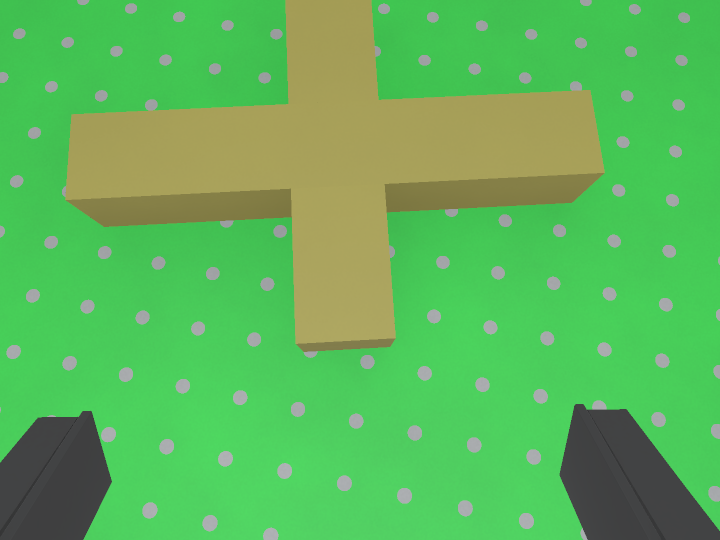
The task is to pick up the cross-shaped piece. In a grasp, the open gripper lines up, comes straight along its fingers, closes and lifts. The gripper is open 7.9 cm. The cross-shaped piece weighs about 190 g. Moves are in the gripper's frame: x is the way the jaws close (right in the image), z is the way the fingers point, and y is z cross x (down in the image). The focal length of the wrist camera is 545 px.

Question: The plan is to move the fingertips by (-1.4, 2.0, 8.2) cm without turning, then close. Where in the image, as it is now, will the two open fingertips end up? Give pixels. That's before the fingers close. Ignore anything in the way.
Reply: (175, 304) and (421, 301)

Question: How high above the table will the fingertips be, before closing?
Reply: 1.4 cm

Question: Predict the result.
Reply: It's held firmly, and lifts cleanly.

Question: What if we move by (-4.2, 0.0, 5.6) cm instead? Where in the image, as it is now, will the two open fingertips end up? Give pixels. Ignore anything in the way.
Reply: (27, 291) and (330, 288)

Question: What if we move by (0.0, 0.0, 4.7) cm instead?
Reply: (180, 306) and (499, 303)
